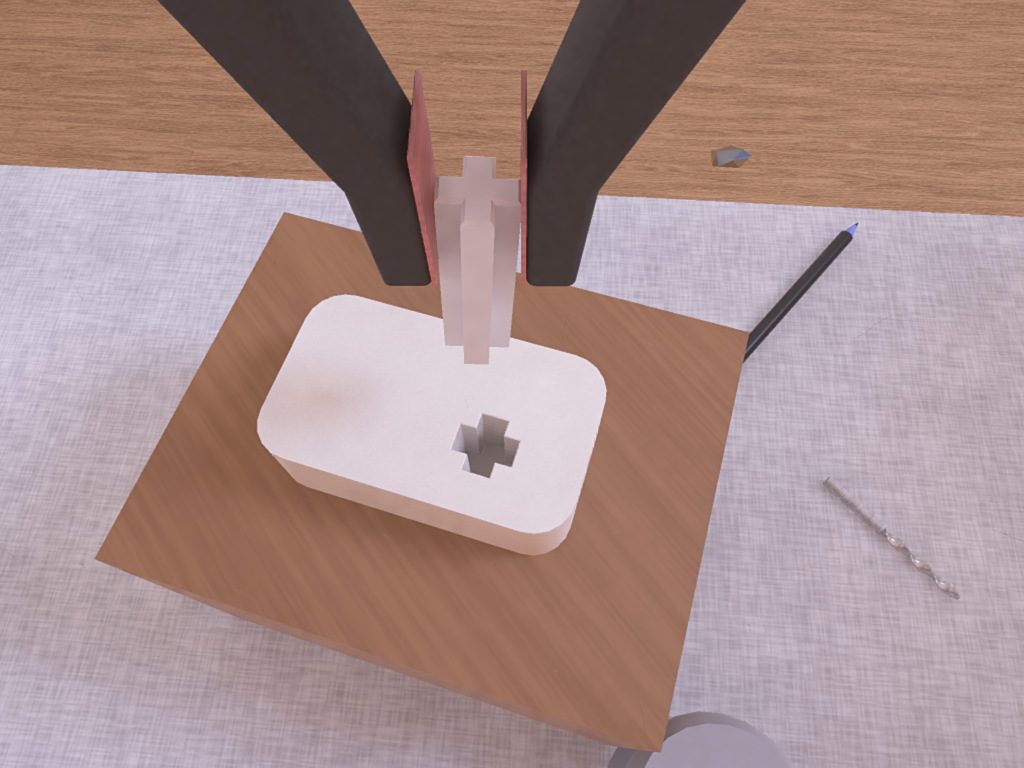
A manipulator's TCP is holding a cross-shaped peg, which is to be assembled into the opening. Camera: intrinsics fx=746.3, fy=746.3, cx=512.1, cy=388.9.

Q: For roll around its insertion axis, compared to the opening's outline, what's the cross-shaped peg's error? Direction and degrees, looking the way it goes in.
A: Counterclockwise 17.0°
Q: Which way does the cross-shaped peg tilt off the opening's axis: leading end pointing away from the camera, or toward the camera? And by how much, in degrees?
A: away, 1.4 deg
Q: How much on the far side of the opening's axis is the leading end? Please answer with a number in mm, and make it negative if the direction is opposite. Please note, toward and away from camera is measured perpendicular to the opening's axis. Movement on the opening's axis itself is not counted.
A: 14.5
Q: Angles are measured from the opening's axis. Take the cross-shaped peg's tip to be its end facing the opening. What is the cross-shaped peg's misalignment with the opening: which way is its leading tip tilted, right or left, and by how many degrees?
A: Left, 3.2 degrees
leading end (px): [477, 337]
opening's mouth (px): [485, 444]
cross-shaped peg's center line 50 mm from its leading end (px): [478, 202]
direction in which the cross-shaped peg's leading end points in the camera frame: [-0.05, 0.40, 0.91]
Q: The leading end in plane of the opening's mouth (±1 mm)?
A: no
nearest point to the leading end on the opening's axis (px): [478, 393]
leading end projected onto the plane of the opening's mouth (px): [484, 395]
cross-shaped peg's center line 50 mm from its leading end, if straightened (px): [461, 198]
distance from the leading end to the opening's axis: 14.5 mm
